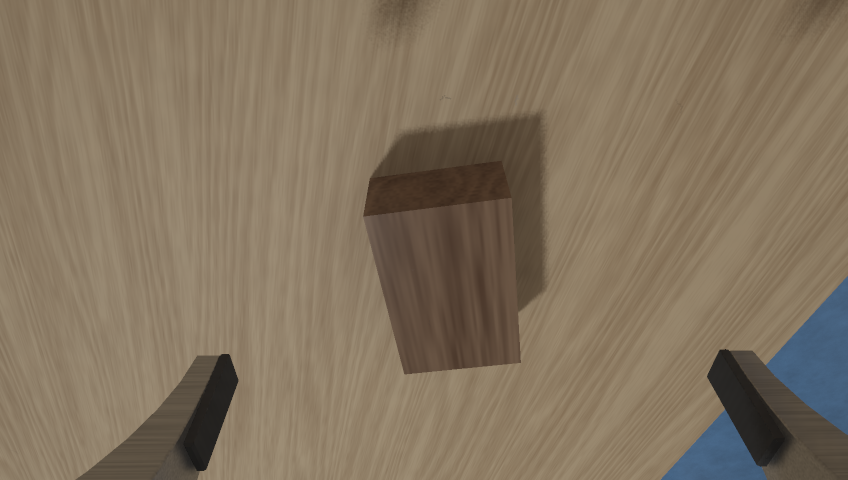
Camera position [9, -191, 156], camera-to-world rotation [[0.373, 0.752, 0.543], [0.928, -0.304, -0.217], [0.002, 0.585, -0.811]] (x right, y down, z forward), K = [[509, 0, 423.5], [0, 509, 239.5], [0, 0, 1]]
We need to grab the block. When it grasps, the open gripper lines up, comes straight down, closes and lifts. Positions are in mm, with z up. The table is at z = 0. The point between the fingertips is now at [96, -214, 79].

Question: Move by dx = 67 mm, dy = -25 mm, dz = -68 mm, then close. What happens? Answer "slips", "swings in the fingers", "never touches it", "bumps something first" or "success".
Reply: slips
